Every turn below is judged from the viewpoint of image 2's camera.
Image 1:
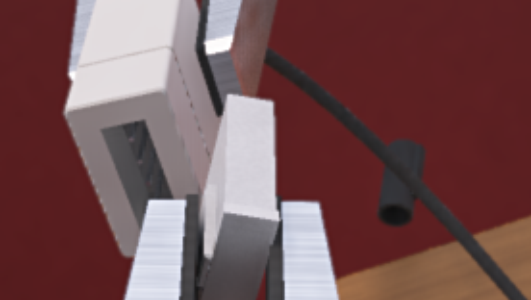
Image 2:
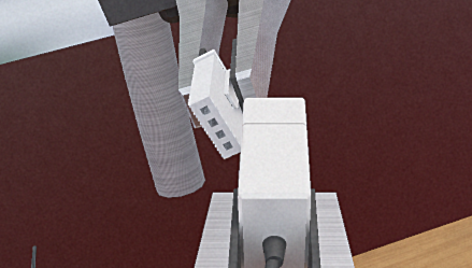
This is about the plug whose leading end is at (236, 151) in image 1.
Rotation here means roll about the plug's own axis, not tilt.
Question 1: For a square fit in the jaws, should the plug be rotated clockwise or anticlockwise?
Clockwise
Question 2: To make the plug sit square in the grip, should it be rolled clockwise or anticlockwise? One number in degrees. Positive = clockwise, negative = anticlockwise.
+11
